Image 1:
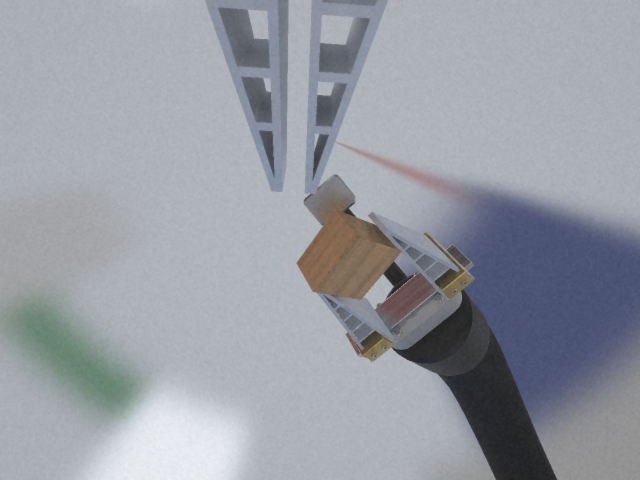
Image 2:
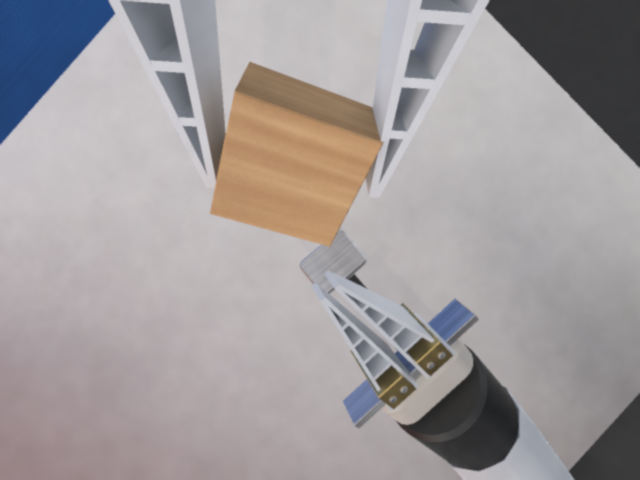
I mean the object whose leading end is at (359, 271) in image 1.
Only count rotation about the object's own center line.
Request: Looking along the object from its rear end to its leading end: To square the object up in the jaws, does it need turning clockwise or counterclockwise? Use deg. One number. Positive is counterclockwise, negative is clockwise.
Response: 16

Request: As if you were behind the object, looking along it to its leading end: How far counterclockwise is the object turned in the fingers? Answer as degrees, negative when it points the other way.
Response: -16

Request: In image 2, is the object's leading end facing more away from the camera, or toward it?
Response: Away

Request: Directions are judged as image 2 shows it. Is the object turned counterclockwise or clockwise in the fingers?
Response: Clockwise

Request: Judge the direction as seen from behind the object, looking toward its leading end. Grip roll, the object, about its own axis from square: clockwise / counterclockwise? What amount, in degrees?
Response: 16° clockwise

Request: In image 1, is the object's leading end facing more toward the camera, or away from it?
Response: Toward
